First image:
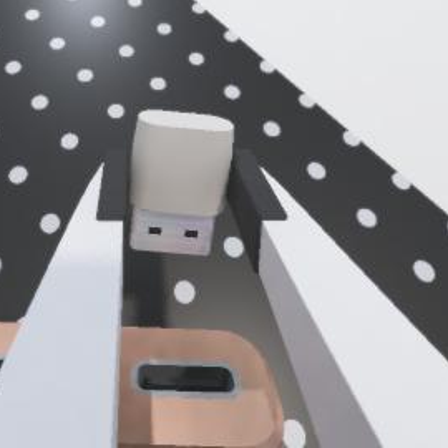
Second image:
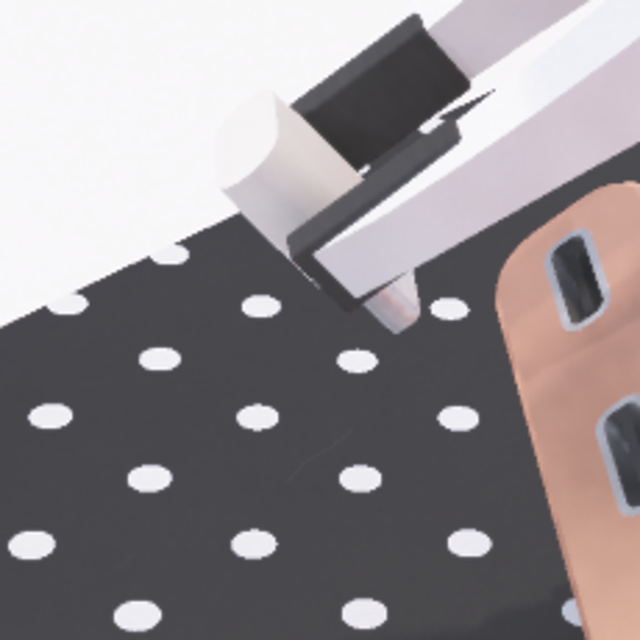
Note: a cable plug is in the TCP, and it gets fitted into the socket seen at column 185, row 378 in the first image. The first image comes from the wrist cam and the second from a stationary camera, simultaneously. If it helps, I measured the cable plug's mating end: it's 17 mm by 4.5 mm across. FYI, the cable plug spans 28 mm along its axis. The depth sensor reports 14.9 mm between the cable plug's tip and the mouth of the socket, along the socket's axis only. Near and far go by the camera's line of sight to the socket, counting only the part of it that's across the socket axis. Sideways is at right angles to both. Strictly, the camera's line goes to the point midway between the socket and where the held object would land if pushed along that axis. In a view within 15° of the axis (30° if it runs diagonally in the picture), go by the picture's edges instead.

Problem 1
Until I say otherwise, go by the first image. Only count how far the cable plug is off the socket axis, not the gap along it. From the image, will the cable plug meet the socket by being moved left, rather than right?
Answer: No
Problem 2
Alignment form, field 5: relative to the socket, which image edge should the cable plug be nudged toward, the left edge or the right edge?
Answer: Right edge
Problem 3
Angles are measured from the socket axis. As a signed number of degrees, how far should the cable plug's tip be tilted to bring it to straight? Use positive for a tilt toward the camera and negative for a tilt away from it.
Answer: -2°
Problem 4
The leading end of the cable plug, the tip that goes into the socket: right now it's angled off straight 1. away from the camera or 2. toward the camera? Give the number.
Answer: 2
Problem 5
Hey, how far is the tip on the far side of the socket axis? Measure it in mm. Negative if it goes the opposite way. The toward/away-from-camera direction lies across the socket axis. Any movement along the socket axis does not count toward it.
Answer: 17
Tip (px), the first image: (169, 246)
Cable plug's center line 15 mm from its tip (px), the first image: (178, 181)
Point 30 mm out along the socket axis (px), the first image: (196, 230)
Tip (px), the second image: (402, 293)
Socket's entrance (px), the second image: (577, 279)
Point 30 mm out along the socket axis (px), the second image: (431, 120)
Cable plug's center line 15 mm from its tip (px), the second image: (320, 212)
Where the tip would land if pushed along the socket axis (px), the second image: (474, 365)
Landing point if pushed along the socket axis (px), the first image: (165, 307)
